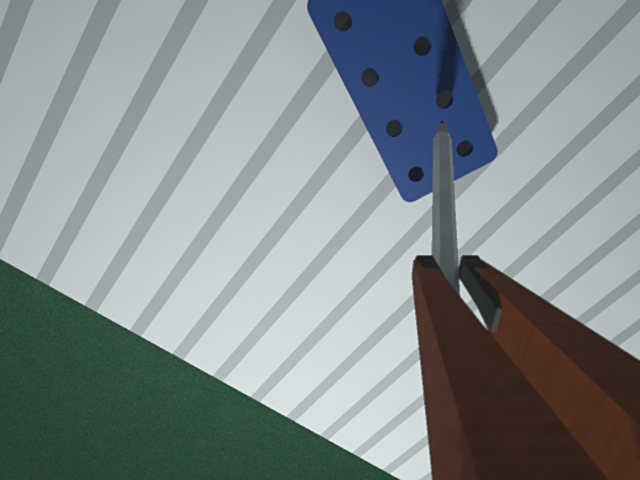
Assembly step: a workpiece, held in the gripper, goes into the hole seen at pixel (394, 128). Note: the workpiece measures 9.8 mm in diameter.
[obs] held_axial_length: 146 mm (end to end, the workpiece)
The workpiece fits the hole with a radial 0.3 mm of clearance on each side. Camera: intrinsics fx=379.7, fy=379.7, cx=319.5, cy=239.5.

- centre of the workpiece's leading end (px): [442, 121]
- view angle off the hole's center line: 13°
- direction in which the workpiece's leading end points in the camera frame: [0.21, -0.69, 0.70]
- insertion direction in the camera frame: [0.01, -0.41, 0.91]
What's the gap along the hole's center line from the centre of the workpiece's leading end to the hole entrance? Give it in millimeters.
Can't tell exactly when looking along the axis: roughly 0 to 14 mm. A look from the side would help.
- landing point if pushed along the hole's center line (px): [437, 119]
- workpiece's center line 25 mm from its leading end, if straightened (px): [455, 127]
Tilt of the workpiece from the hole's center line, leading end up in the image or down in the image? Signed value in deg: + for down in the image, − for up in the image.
-20
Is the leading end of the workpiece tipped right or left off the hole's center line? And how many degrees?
12° right
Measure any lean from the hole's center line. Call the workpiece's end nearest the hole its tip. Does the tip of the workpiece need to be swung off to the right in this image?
No.
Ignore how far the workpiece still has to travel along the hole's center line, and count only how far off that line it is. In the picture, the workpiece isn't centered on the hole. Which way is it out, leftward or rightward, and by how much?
Rightward, 25.7 mm
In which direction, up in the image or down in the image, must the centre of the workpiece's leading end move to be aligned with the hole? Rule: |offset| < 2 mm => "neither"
down
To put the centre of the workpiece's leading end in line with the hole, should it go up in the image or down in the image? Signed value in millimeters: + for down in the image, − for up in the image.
5.3
